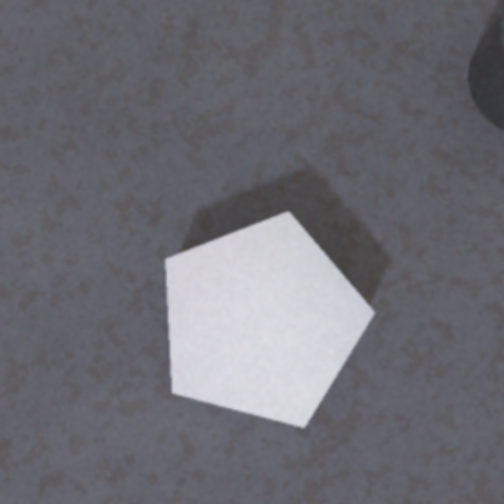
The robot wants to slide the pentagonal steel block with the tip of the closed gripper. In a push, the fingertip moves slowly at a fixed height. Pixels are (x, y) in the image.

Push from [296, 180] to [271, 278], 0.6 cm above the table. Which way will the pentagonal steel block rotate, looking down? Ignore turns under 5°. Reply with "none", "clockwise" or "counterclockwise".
none
